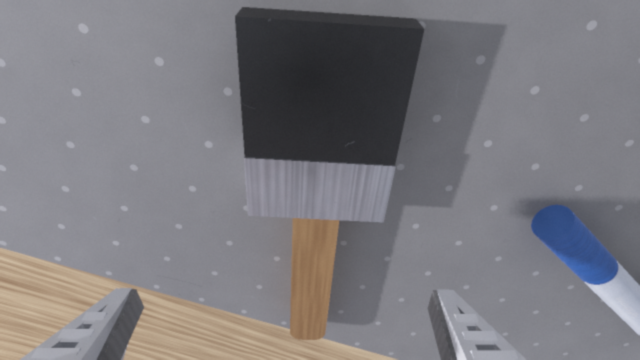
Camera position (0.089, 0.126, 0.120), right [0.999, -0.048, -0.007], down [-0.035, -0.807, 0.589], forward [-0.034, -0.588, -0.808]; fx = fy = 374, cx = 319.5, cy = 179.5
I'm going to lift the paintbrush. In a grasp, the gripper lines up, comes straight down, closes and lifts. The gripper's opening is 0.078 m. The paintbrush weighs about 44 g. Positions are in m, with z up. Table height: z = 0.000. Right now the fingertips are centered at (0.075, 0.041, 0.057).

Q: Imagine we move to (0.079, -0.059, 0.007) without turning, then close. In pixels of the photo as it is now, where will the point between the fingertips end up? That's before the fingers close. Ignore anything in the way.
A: (319, 335)

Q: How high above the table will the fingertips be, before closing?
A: 0.007 m

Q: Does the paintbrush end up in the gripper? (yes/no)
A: no

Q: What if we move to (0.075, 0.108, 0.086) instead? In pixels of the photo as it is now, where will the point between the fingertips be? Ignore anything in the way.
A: (193, 134)

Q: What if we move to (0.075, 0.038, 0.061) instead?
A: (285, 317)

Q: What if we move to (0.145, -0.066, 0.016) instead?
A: (446, 356)
